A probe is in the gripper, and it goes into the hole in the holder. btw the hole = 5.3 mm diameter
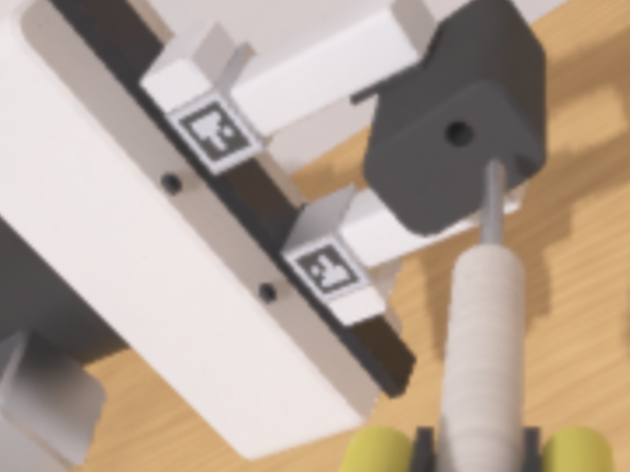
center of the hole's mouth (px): (459, 135)
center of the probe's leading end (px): (495, 157)
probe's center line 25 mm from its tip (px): (492, 226)
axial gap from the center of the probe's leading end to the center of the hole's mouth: 10.2 mm
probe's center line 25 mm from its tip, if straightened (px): (492, 226)
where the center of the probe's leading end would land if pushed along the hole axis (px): (497, 132)
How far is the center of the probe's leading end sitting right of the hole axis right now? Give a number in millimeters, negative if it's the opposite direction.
7.1
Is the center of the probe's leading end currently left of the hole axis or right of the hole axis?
right
